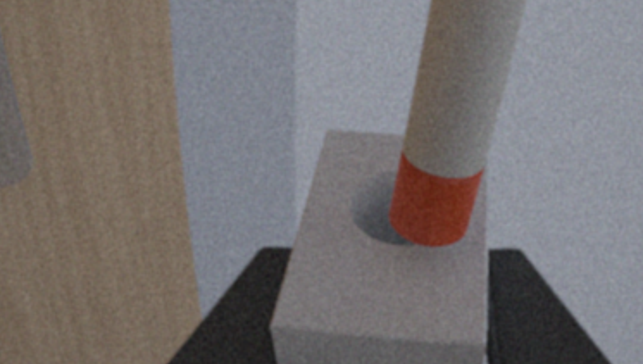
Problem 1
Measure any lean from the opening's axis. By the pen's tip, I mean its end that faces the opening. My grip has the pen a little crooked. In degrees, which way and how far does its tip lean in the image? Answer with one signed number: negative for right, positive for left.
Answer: 9°
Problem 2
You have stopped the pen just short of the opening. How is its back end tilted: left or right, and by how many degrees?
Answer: Right, 9°
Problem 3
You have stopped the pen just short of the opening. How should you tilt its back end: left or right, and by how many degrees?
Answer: Left, 9°
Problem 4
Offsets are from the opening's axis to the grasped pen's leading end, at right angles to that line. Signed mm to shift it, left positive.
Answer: 3.0 mm
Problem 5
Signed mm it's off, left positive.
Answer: -3.0 mm
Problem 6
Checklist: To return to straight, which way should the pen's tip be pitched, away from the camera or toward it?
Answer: The tip should be pitched 6° away from the camera.
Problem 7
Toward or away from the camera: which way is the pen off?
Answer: Toward the camera
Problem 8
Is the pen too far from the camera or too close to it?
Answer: Too close to the camera, by 7.2 mm.
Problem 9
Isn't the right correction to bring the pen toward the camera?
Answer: No
